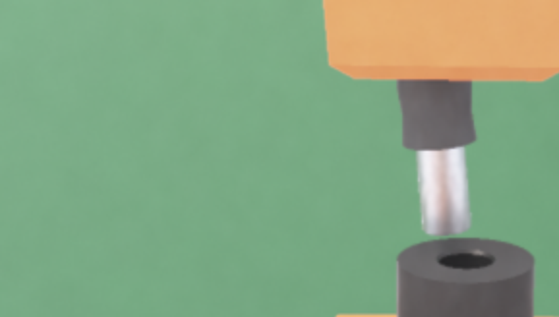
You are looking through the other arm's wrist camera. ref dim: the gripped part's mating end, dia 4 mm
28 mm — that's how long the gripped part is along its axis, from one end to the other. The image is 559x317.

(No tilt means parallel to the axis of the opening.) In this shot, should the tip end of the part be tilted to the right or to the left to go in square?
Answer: It should be tilted to the left.
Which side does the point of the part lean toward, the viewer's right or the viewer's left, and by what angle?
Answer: The viewer's right, 5°
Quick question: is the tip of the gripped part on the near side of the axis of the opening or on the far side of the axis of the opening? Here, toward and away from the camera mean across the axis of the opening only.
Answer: far side
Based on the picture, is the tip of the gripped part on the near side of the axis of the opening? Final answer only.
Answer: no
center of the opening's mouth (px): [465, 259]
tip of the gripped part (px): [447, 228]
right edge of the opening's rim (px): [492, 259]
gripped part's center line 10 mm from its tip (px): [436, 109]
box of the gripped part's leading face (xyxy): [423, 220, 471, 236]
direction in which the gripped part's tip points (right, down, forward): [0.08, 0.97, 0.22]
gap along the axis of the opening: 1.6 mm
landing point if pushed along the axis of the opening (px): [447, 246]
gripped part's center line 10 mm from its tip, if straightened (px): [447, 108]
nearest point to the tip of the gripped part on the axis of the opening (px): [466, 240]
